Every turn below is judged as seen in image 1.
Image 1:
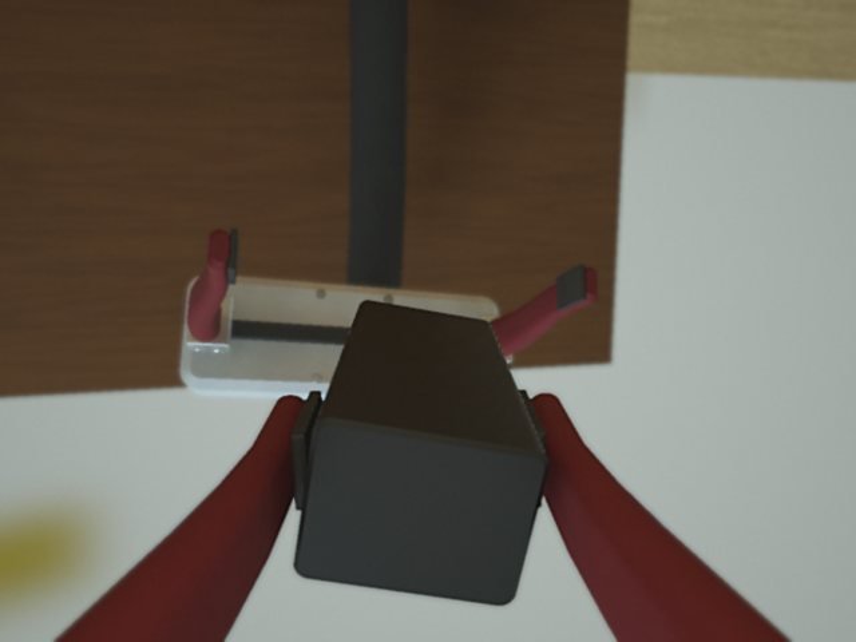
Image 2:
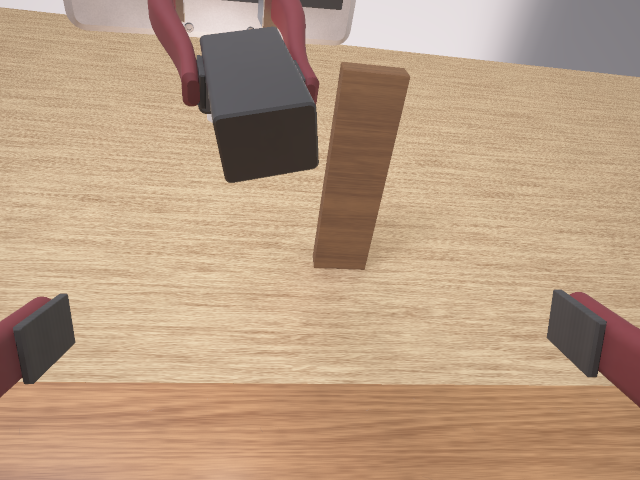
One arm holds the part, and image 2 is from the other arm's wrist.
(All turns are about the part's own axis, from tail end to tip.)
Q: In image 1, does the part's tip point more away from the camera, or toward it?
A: away
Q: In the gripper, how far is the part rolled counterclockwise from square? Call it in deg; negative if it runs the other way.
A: -11
